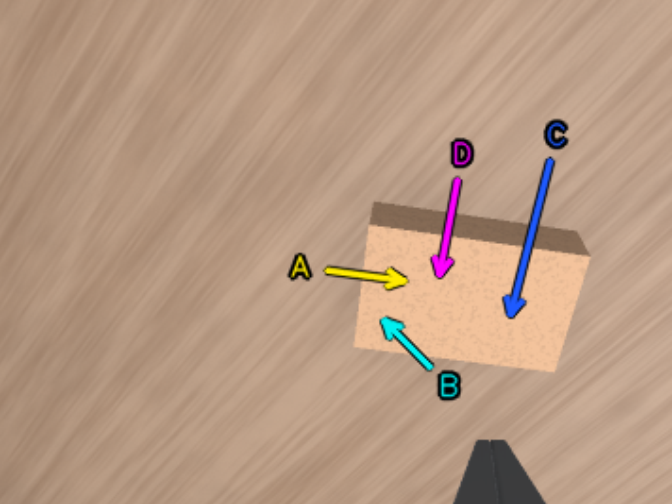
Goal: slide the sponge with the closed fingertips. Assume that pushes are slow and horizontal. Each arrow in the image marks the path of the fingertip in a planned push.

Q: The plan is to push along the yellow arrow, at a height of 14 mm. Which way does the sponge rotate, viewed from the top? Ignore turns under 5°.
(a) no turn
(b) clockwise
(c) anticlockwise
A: a
